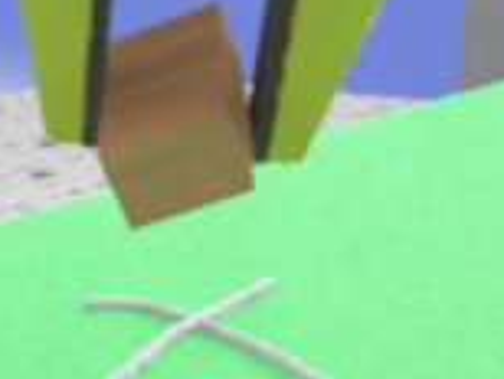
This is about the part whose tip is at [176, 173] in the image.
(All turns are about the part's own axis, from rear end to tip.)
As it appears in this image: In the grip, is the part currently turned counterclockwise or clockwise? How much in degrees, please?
27 degrees counterclockwise
